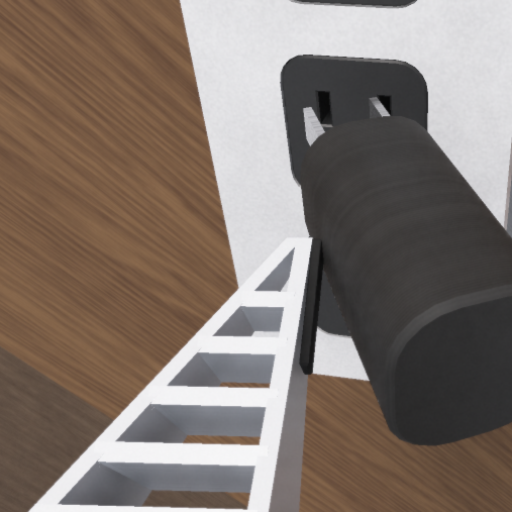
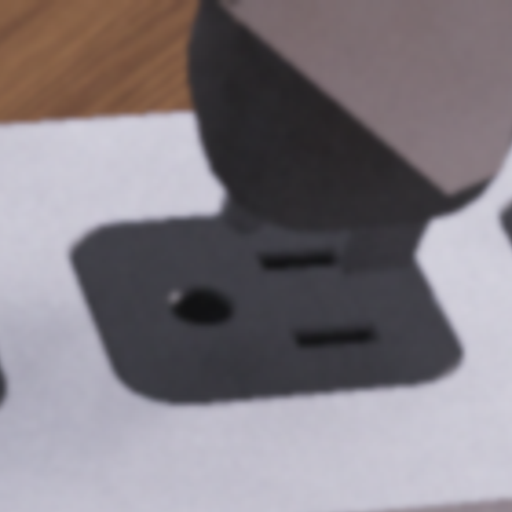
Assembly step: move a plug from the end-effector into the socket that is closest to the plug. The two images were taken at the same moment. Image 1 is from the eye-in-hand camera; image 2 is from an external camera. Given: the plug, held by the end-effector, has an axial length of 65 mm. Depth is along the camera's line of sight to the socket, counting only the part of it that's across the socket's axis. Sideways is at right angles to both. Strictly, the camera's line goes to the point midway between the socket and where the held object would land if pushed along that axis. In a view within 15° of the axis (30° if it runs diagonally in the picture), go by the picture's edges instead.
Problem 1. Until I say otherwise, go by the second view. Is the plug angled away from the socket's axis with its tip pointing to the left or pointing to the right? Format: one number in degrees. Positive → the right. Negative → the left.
-7

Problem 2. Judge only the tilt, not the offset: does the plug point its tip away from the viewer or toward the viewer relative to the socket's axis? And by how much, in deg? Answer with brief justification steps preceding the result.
If it were straight, the plug would be seen about 59° from end-on
It's seen about 31° from end-on
Its tail end leans 59 - 31 = 28° toward the viewer, so its tip points away from the viewer
Answer: away, 28°

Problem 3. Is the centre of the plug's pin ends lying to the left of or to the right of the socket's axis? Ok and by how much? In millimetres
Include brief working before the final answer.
Tip at (306, 206), socket at (263, 301)
Gap along the axis ≈ 9.5 mm
Pushed straight in, it lands at (296, 297)
Its miss has a component of 32.3 px to the right
Scale that way ≈ 10.82 px/mm
Offset = 32.3 / 10.82 = 3.0 mm
Answer: right, 3.0 mm

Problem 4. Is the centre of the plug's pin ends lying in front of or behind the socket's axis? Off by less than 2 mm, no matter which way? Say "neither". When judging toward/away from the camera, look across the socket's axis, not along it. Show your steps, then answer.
The second view: tip at (306, 206), socket at (263, 301)
The first view: tip at (342, 141), socket at (355, 134)
Let g be the gap along the axis, d the offset away from the second view's camera, and s the offset to the right in the second view
s ≈ 3.0 mm
In the second view it looks 8.6 mm out along the axis: 0.84 g + 0.54 d = 8.6
In the first view it looks -1.6 mm across the axis (right is positive): -0.99 d - 0.17 s = -1.6
Solving: g = 9.5 mm, d = 1.1 mm
Answer: neither
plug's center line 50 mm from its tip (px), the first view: (435, 301)
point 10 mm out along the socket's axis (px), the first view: (343, 156)
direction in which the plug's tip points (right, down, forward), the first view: [-0.34, -0.60, 0.73]
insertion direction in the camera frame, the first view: [0.18, -0.60, 0.78]
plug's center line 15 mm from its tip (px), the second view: (339, 118)
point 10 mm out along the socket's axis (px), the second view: (273, 204)
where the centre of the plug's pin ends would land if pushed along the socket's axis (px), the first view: (354, 120)

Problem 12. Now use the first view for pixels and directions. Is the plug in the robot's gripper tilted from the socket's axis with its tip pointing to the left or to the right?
left

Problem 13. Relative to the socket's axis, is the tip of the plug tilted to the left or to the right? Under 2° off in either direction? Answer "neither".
left
